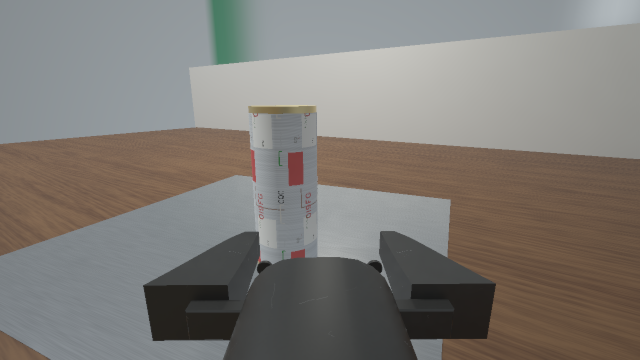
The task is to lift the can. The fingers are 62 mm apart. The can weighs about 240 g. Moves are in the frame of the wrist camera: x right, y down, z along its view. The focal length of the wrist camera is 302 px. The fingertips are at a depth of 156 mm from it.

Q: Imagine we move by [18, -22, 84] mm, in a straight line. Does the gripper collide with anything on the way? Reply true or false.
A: true

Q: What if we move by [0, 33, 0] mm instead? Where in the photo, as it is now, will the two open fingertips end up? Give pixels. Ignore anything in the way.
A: [259, 307] and [379, 306]

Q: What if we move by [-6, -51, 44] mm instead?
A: [263, 152] and [357, 151]
